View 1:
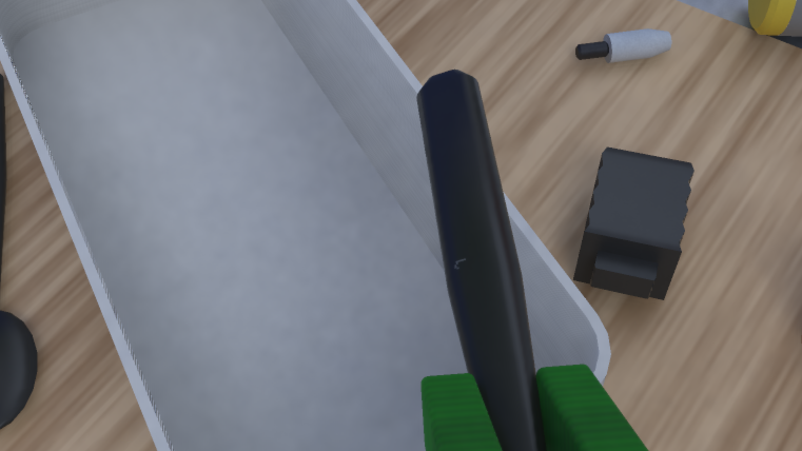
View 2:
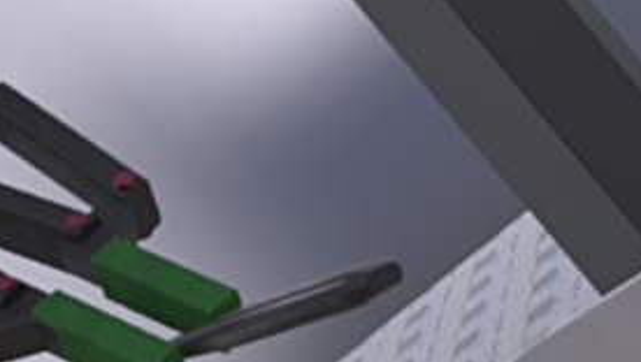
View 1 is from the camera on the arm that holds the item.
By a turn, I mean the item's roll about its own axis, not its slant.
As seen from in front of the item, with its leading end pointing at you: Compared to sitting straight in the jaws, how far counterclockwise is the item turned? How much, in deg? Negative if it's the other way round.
-17
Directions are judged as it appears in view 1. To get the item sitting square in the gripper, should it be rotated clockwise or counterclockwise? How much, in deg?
clockwise, 17 degrees
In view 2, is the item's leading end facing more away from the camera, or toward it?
toward
